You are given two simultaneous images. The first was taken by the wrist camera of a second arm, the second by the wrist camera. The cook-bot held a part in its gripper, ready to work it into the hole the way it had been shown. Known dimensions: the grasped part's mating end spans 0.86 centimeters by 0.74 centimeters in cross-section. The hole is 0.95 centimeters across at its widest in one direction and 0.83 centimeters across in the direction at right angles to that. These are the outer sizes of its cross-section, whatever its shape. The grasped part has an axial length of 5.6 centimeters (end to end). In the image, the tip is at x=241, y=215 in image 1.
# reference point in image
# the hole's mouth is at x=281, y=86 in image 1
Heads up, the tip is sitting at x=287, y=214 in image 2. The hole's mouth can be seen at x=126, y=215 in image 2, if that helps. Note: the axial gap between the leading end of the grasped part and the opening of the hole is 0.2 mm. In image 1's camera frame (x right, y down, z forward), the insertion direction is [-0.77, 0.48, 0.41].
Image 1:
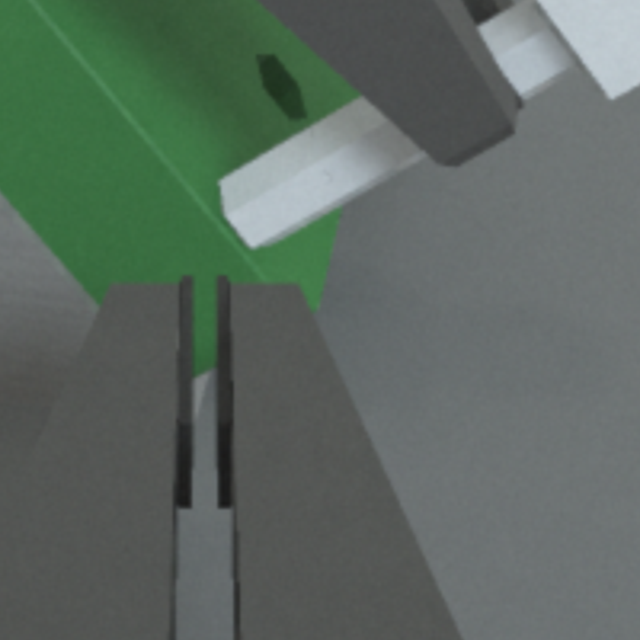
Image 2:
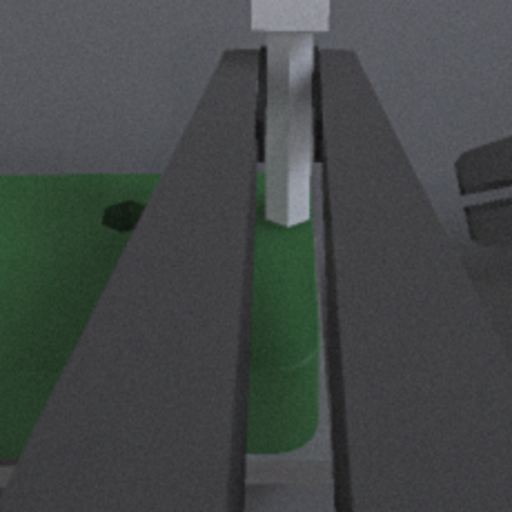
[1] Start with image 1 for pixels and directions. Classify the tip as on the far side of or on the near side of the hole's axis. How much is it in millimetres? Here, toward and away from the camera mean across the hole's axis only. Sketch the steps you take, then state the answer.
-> Image 1: tip at x=241, y=215, hole at x=281, y=86
Image 2: tip at x=287, y=214, hole at x=126, y=215
Let g be the gap along the axis, d the offset away from image 1's camera, and s the offset downward in image 1
s ≈ 9.4 mm
In image 1 it looks -10.1 mm out along the axis: 0.92 g + 0.38 d - 0.01 s = -10.1
In image 2 it looks 28.0 mm across the axis (right is positive): -0.87 d + 0.49 s = 28.0
Solving: g = 0.2 mm, d = -26.9 mm
Final answer: 26.9 mm to the near side
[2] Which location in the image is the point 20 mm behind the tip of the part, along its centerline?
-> x=404, y=120
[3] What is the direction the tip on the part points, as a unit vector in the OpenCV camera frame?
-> [-0.77, 0.48, 0.42]
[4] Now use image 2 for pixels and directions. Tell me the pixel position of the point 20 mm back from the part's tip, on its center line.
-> x=288, y=116
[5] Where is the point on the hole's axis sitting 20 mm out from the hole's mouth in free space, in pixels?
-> x=119, y=118
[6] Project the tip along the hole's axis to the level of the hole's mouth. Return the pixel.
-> x=287, y=214
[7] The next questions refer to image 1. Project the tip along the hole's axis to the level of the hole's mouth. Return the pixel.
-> x=239, y=216
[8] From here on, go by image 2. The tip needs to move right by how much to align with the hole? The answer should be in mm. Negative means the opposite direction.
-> -28.3
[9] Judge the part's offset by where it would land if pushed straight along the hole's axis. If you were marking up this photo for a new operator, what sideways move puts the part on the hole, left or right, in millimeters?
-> Left, 28.3 mm
